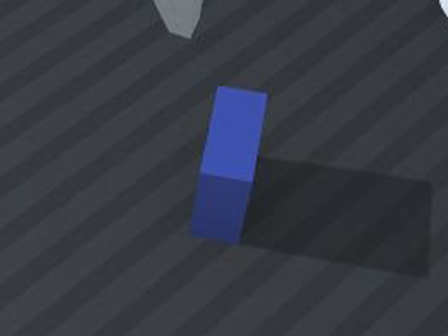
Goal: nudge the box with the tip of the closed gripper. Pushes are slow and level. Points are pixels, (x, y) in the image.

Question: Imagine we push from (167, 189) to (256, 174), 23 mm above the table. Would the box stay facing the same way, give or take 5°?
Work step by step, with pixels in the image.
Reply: In the image, it goes mostly right.
The center of mass is at (228, 164).
The push's line passes below the center of mass.
Pushing right, below the center of mass, turns it counterclockwise.
Answer: No.
